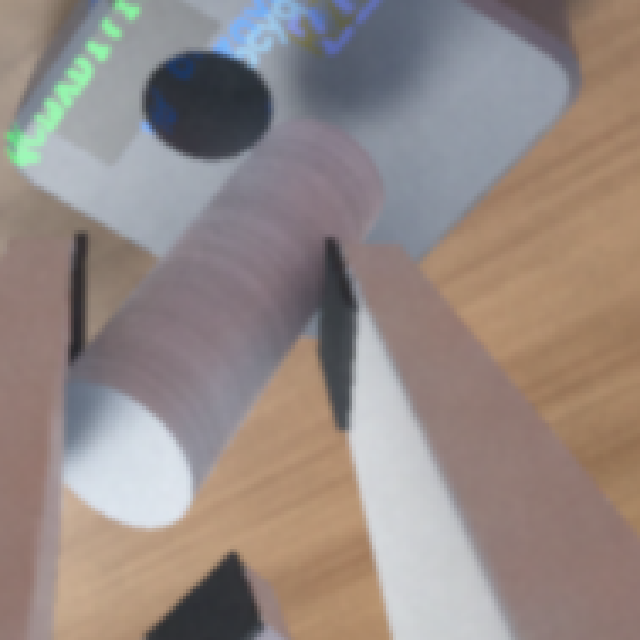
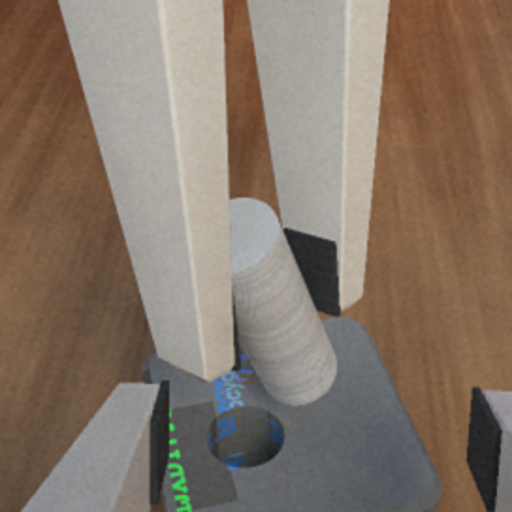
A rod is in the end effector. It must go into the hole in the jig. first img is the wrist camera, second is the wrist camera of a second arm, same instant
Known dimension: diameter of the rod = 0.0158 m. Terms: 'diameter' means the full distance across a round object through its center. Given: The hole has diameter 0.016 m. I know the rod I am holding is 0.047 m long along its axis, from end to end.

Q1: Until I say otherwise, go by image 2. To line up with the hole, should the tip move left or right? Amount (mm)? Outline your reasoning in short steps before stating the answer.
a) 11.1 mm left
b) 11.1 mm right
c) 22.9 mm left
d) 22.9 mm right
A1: Tip at x=299, y=370, hole at x=245, y=435
Gap along the axis ≈ 10.1 mm
Pushed straight in, it lands at x=298, y=403
Its miss has a component of 53.3 px right
Scale that way ≈ 4.81 px/mm
Offset = 53.3 / 4.81 = 11.1 mm
Final answer: a
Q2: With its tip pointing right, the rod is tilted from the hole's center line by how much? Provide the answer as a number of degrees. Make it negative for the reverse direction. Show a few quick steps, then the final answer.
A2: Tip at x=299, y=370
30 mm back along its center line: x=260, y=290
If it were straight, that would be at x=302, y=256
The difference has a component of 42.3 px left
At about 5.44 px/mm, that's 42.3 / 5.44 = 7.8 mm
Its back end leans asin(7.8 / 30) = 15° that way, so its tip points right
Final answer: 15
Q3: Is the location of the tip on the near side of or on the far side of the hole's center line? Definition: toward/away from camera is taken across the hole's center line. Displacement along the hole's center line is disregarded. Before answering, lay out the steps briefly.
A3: Image 2: tip at x=299, y=370, hole at x=245, y=435
Image 1: tip at x=318, y=179, hole at x=207, y=106
Let g be the gap along the axis, d the offset away from image 2's camera, and s the offset to the right in image 2
s ≈ 11.1 mm
In image 2 it looks 12.7 mm out along the axis: 0.64 g + 0.76 d - 0.03 s = 12.7
In image 1 it looks 5.8 mm out along the axis: 0.57 g - 0.65 d + 0.51 s = 5.8
Solving: g = 10.1 mm, d = 8.6 mm
Final answer: Far side
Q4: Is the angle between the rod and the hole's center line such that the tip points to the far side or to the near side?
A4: Far side
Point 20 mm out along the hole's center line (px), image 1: x=188, y=209
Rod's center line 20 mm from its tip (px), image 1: x=243, y=280
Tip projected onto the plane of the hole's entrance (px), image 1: x=321, y=128
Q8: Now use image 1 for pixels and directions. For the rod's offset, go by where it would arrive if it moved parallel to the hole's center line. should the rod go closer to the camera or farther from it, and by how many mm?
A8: closer to the camera, 1.1 mm
